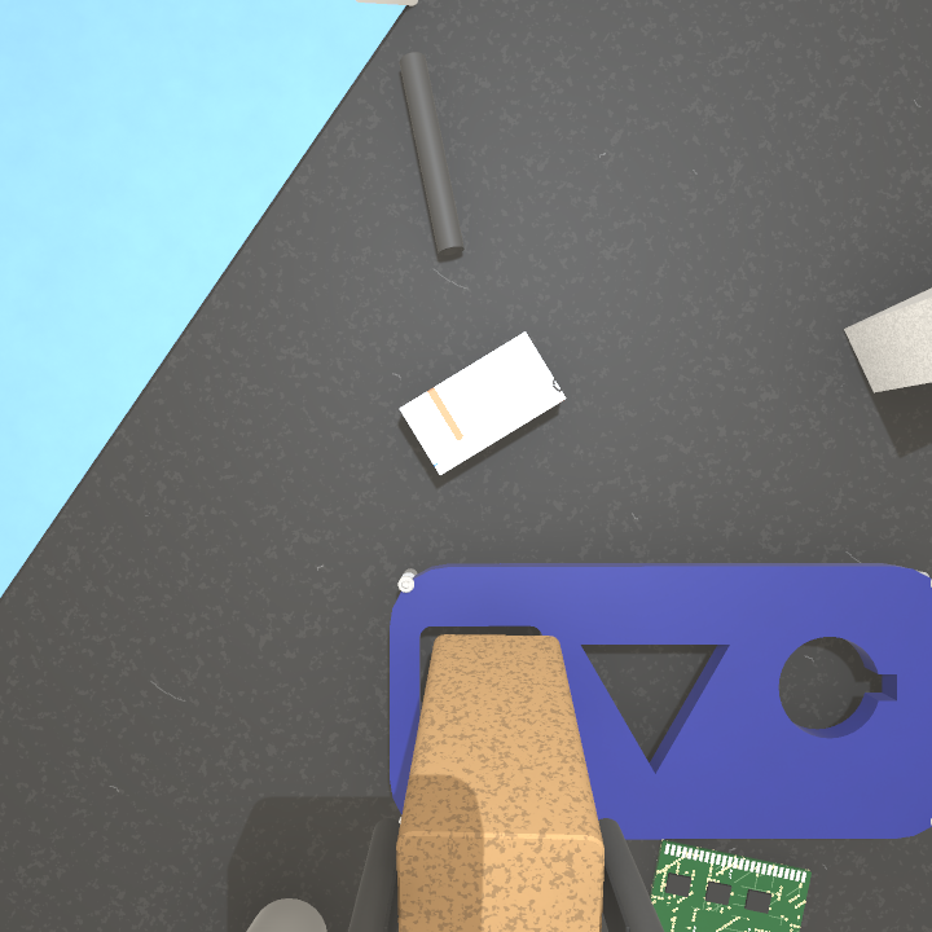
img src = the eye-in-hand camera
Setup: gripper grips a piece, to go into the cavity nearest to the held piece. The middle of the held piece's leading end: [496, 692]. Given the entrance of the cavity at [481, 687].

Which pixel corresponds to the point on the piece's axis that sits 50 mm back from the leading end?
[497, 799]
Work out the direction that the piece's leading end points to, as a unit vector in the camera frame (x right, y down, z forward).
[0.04, -0.20, 0.98]
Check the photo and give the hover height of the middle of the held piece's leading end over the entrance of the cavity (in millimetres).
7.5 mm
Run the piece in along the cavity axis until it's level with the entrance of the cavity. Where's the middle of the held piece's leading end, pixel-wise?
[495, 684]
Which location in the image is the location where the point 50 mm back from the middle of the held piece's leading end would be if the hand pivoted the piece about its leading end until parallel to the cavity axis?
[505, 761]
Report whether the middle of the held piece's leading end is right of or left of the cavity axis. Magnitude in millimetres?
right, 4.7 mm
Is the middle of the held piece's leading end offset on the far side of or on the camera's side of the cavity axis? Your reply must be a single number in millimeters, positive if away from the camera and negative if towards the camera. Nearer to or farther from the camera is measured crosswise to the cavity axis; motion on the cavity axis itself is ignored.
-0.6
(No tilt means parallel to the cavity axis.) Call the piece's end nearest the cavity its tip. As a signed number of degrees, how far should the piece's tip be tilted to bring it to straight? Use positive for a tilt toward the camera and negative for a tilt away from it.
-11°
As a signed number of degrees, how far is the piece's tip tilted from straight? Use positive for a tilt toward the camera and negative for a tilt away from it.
+11°
